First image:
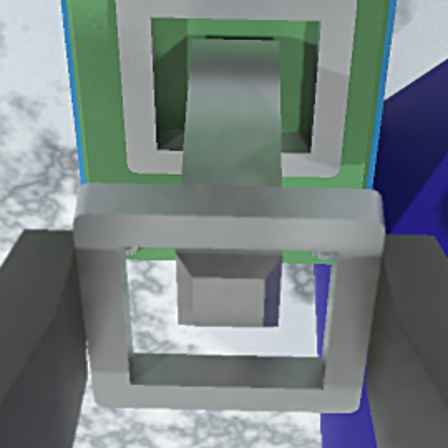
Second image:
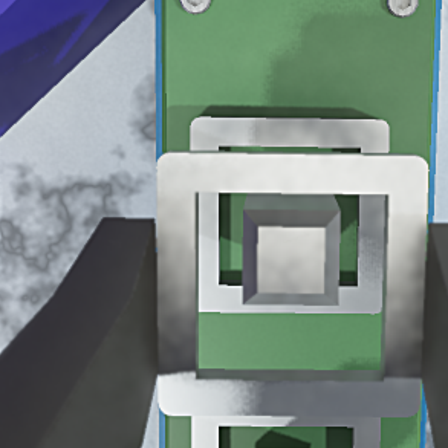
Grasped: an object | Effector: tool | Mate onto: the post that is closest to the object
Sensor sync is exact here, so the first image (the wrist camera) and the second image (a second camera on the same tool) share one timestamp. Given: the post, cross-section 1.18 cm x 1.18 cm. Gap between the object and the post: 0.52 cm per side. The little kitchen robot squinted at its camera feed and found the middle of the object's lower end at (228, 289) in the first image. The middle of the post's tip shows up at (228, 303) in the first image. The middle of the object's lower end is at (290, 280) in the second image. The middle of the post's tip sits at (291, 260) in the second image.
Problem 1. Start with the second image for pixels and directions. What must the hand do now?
It's lined up and straight, so guide it straight on.
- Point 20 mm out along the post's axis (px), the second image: (292, 294)
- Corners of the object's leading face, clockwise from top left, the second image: (161, 149), (423, 153), (414, 404), (163, 402)
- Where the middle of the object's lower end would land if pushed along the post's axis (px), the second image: (290, 280)
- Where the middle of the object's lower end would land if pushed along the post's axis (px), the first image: (228, 288)
